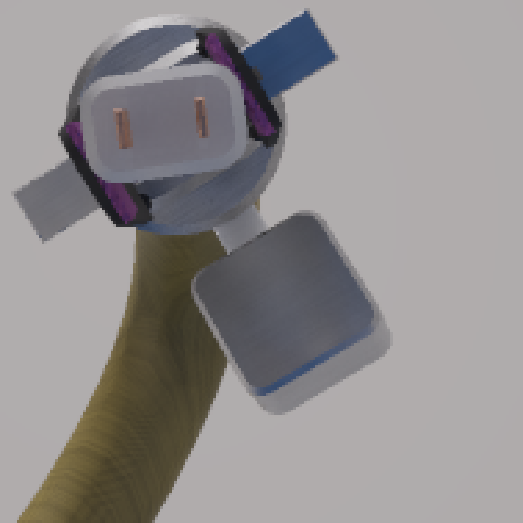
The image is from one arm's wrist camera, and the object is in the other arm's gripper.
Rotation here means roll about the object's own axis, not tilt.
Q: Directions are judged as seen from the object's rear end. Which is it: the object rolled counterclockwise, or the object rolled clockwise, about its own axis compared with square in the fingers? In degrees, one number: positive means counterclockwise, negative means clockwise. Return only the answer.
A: +24
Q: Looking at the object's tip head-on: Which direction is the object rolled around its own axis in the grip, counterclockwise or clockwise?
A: clockwise
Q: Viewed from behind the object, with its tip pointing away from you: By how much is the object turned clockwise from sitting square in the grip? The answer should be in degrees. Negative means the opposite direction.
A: -24
